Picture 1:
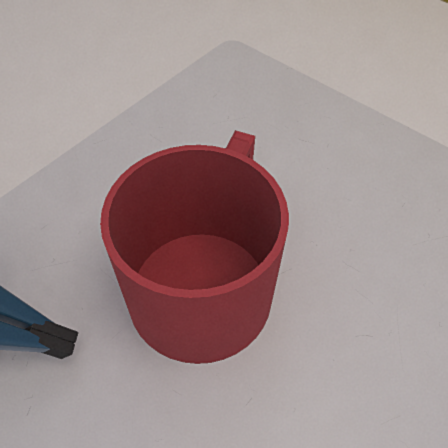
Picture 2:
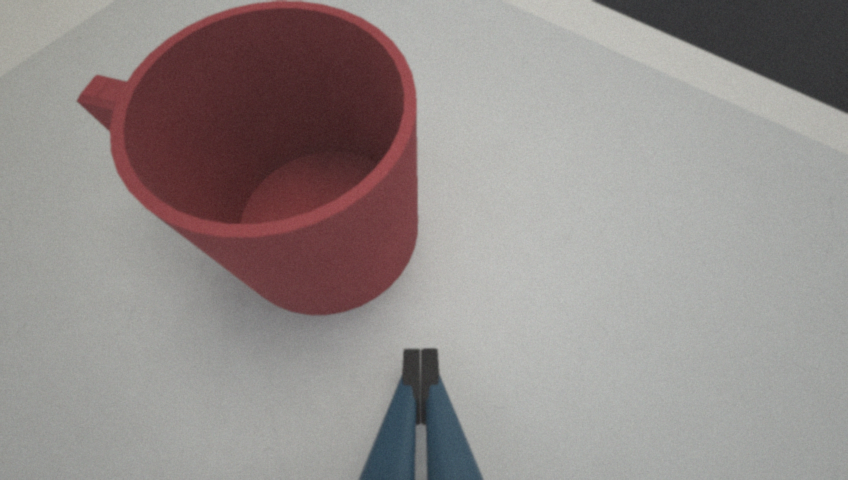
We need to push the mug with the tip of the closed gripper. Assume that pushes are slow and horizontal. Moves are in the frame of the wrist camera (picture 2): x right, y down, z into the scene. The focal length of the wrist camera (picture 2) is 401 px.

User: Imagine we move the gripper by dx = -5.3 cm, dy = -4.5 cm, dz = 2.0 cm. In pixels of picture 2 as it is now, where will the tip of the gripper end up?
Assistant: (294, 238)

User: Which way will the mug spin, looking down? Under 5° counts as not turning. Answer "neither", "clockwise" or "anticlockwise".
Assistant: clockwise
